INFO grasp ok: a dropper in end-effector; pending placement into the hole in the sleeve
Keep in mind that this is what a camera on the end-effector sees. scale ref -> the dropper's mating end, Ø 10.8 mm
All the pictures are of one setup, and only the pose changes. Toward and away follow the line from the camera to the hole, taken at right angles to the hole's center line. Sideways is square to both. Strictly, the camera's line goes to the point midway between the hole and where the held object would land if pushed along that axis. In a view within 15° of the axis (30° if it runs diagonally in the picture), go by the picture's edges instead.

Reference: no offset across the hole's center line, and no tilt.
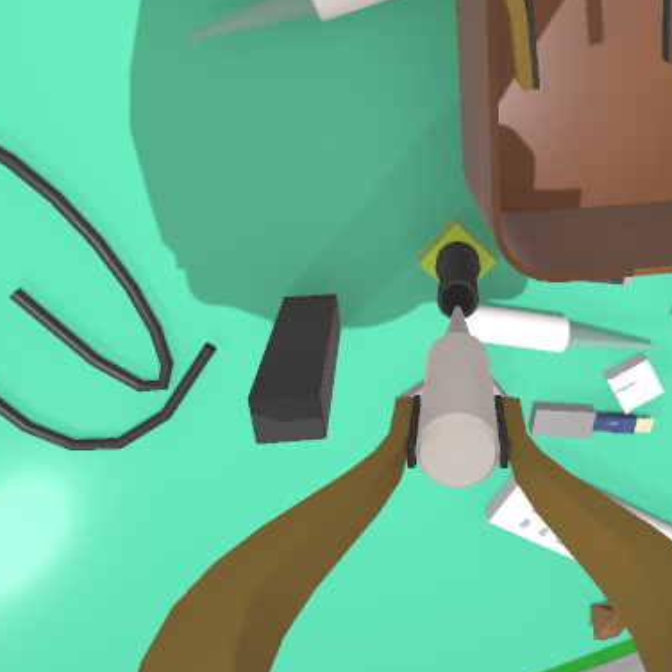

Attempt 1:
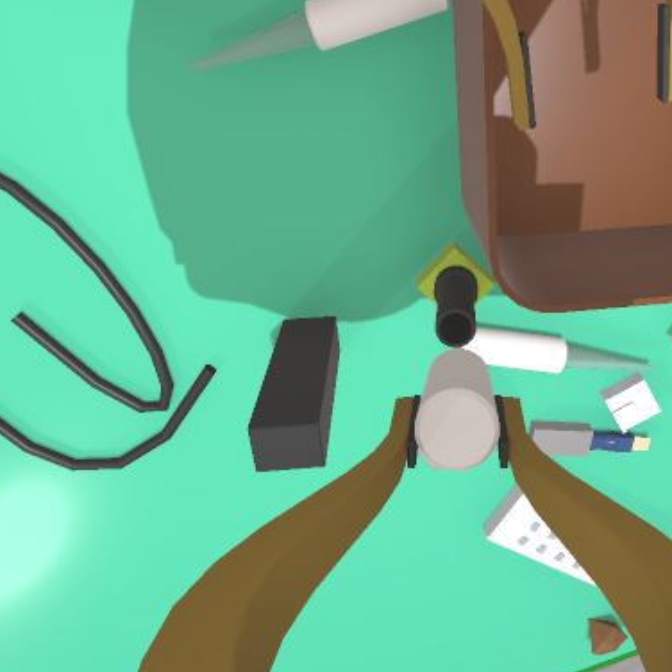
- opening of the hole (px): (455,328)
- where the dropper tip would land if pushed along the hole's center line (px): (459,339)

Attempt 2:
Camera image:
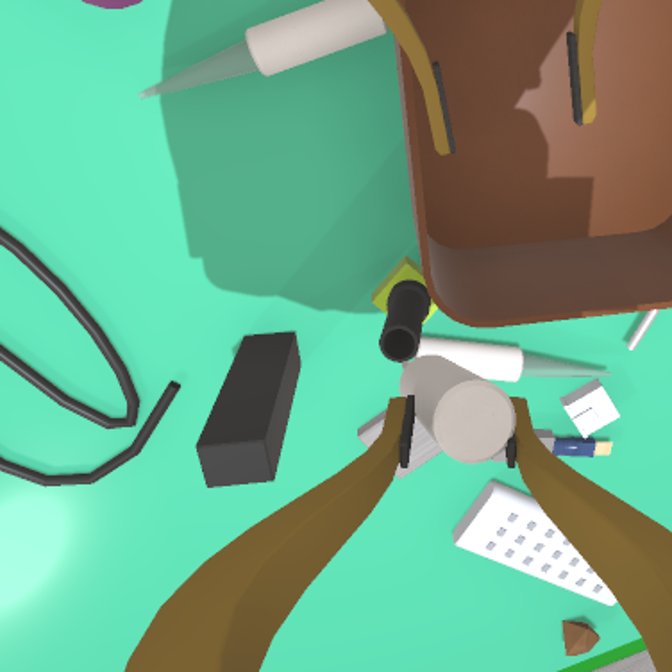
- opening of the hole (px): (399,344)
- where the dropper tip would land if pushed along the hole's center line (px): (408,346)

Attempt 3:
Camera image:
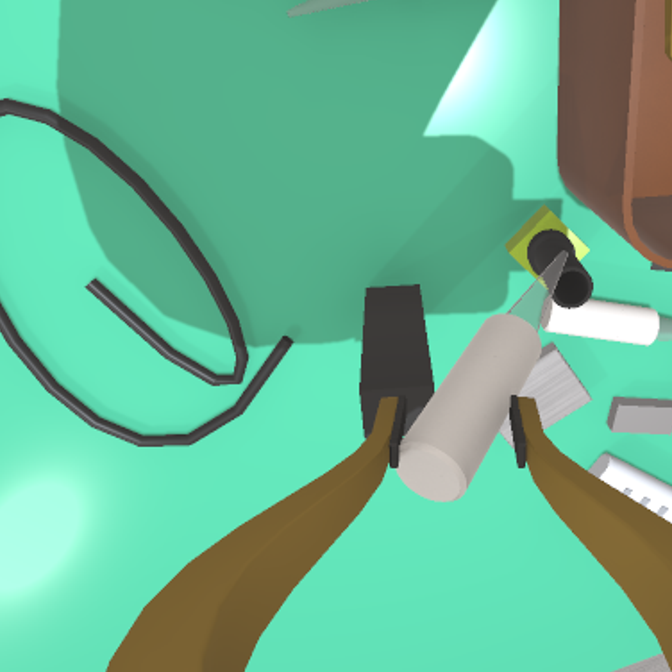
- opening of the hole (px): (571,288)
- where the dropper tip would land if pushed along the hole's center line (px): (558,245)

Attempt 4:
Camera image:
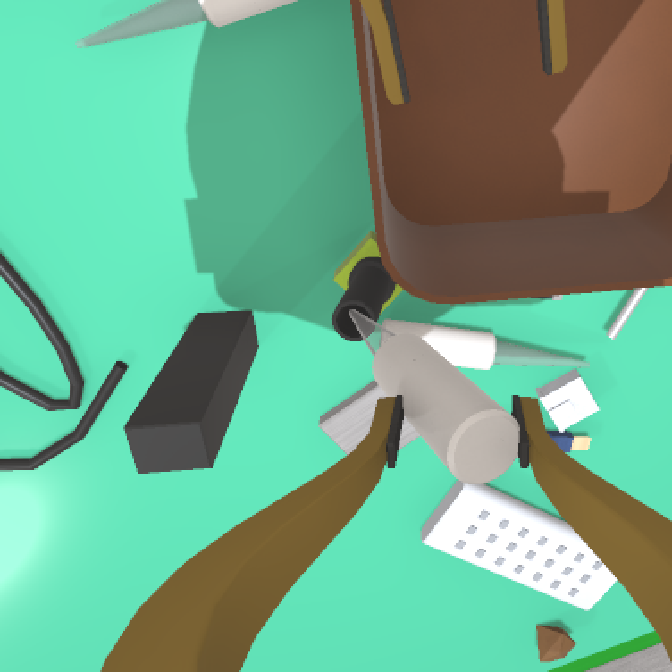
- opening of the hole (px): (353,321)
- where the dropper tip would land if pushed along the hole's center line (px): (353,308)
